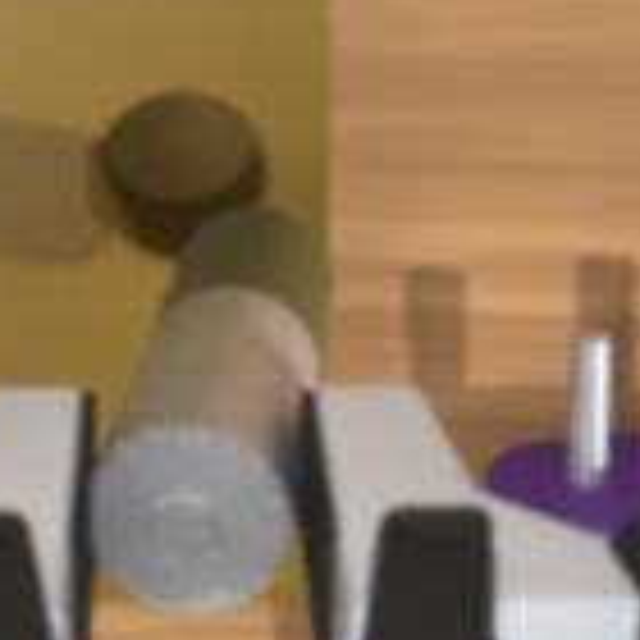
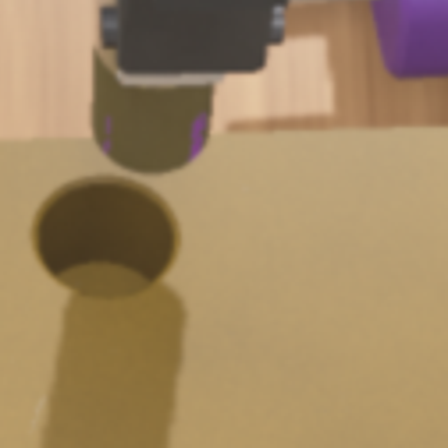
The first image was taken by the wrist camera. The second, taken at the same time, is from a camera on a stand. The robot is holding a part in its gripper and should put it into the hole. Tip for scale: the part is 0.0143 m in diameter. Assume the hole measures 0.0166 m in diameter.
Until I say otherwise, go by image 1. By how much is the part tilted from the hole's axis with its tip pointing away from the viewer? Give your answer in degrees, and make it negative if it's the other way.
1.7

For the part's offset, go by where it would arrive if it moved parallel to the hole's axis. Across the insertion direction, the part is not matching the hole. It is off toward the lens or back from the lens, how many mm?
Back from the lens, 6 mm.

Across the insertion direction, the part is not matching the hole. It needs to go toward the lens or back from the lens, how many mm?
Toward the lens, 6 mm.
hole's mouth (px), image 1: [178, 180]
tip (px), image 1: [255, 280]
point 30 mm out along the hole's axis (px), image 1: [180, 289]
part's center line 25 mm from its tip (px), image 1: [226, 383]
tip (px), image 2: [151, 122]
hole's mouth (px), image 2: [105, 236]
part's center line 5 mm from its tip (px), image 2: [152, 103]
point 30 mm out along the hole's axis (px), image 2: [114, 91]
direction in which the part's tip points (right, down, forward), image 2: [0.04, 0.50, 0.86]
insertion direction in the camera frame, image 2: [0.02, 0.62, 0.79]
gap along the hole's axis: 14 mm
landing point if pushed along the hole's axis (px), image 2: [146, 188]
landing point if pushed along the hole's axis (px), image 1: [249, 231]

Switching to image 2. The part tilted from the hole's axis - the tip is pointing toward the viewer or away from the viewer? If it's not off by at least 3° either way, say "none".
away
